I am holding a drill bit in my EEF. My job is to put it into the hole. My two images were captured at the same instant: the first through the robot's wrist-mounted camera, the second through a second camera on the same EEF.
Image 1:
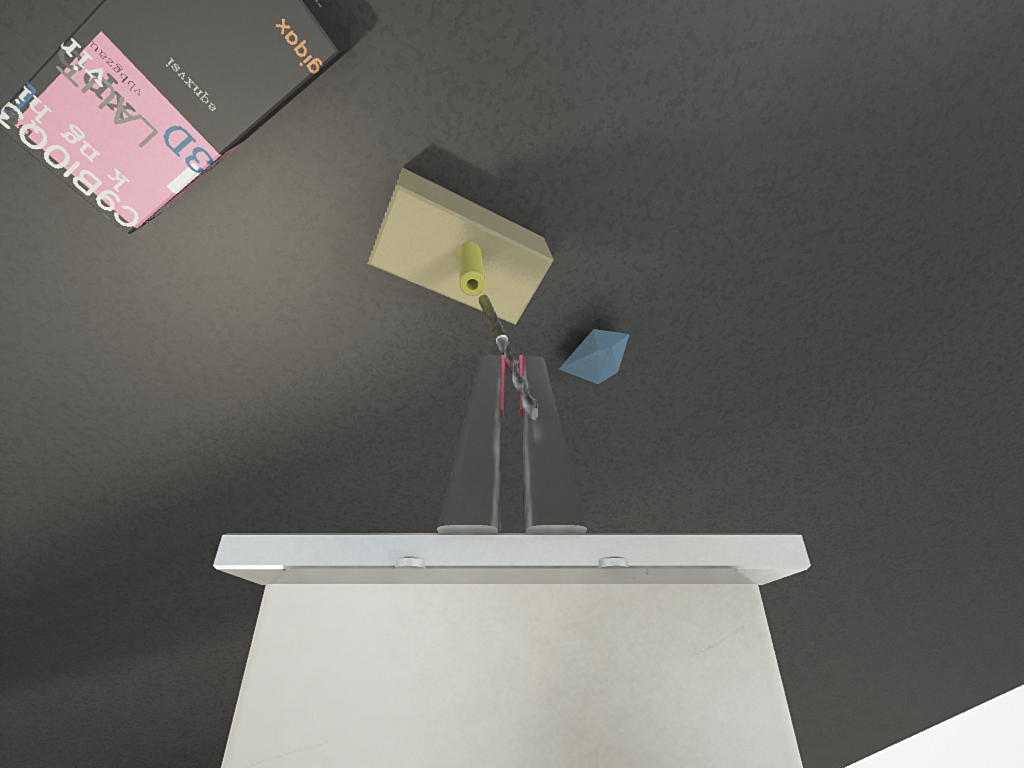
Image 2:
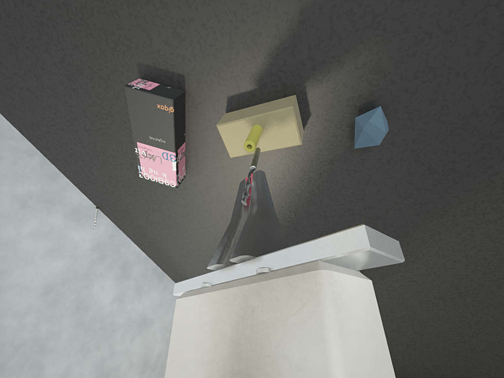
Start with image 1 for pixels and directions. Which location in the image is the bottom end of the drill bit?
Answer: (483, 299)
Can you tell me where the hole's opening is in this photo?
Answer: (472, 284)
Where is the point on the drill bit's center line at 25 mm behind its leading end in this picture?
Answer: (503, 344)
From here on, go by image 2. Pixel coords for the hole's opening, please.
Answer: (249, 146)
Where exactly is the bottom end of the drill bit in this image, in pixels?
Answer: (258, 149)
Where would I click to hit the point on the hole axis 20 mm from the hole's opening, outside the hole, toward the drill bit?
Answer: (240, 165)
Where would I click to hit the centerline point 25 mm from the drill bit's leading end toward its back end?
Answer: (252, 170)
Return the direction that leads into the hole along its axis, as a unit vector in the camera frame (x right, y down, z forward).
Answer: [0.22, -0.63, 0.75]
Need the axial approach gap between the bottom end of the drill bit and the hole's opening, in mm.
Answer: 0.3 mm
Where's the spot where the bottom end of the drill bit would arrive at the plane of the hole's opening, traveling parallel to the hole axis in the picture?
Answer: (258, 149)
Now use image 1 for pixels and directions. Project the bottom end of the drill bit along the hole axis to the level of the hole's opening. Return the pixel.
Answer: (483, 298)
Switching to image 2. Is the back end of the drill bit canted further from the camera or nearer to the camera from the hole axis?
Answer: Nearer
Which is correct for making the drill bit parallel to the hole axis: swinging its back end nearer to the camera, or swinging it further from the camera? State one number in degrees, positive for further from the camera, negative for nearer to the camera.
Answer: 7.5
